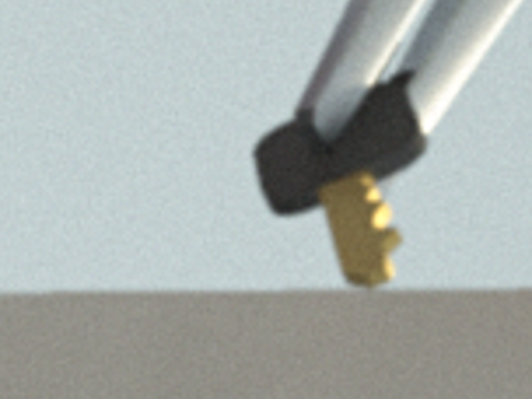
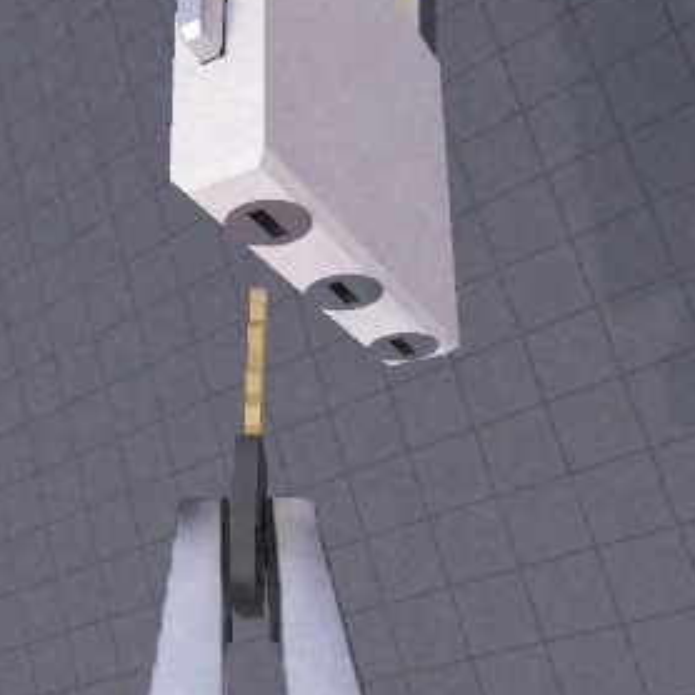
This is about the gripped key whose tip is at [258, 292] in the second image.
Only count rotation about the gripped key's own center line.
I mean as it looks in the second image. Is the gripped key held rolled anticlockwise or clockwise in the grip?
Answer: Anticlockwise
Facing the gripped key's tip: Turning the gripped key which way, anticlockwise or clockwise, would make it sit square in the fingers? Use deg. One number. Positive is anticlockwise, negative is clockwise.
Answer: +6
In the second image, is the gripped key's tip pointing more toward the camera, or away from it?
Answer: Away
